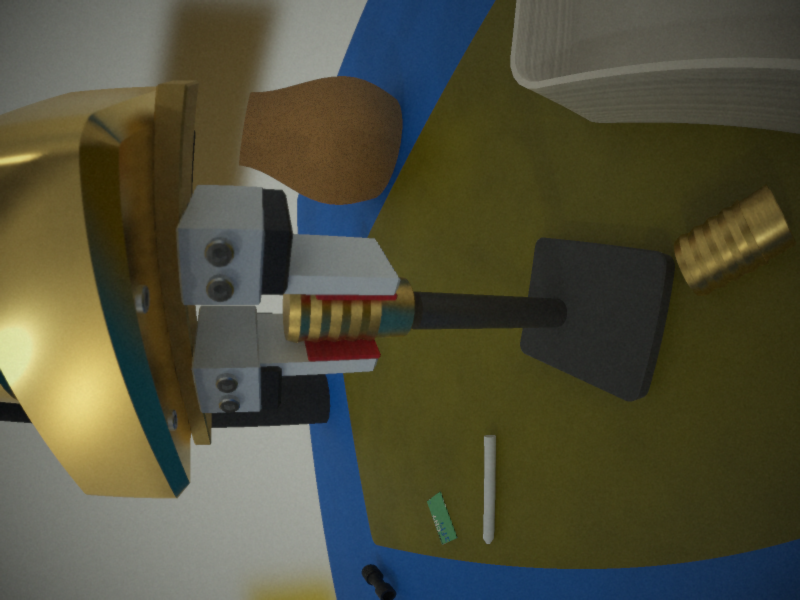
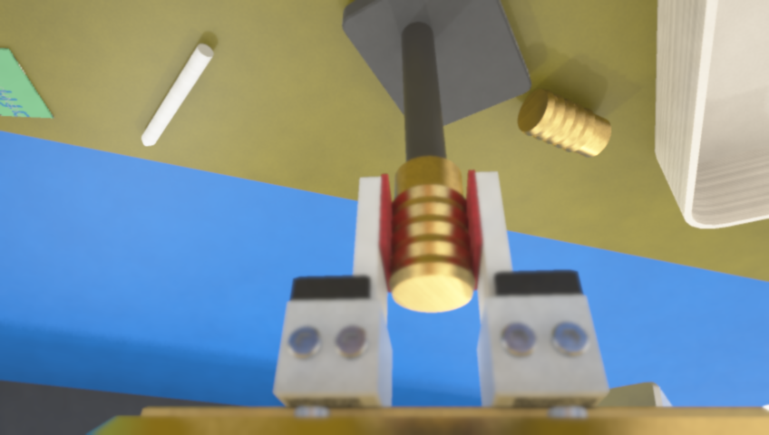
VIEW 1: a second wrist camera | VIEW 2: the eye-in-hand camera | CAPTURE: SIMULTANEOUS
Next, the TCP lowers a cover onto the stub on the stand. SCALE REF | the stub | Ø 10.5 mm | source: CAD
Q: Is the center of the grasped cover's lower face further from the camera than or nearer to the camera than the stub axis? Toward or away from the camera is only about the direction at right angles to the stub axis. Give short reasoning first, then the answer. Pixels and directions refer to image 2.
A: Image 2: leading end at (427, 178), stub at (427, 172)
Image 1: leading end at (402, 307), stub at (413, 310)
Let g be the gap along the axis, d the offset away from image 2's camera, and s the offset to the right in image 2
s ≈ 0.1 mm
In image 2 it looks 1.3 mm out along the axis: 0.75 g + 0.66 d = 1.3
In image 1 it looks 3.2 mm out along the axis: 0.89 g - 0.37 d - 0.26 s = 3.2
Solving: g = 3.0 mm, d = -1.5 mm
Answer: nearer
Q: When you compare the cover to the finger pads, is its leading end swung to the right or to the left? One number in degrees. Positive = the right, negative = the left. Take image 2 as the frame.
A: 0
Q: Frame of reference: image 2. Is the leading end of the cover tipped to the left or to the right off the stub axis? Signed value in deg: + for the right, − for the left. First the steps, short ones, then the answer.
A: Leading end at (427, 178)
30 mm back along its center line: (431, 287)
If it were straight, that would be at (435, 286)
The difference has a component of 3.9 px to the left
At about 4.79 px/mm, that's 3.9 / 4.79 = 0.8 mm
Its back end leans asin(0.8 / 30) = 2° that way, so its leading end points to the right
Answer: +2
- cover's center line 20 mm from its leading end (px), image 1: (331, 307)
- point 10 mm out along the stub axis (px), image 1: (380, 309)
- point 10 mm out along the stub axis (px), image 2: (429, 204)
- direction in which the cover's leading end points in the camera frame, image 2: [0.03, -0.81, 0.59]
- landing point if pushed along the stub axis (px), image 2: (427, 169)
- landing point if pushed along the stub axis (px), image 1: (412, 307)
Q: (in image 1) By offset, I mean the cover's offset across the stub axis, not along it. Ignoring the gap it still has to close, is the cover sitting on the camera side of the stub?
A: No
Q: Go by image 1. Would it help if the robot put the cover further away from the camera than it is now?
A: No
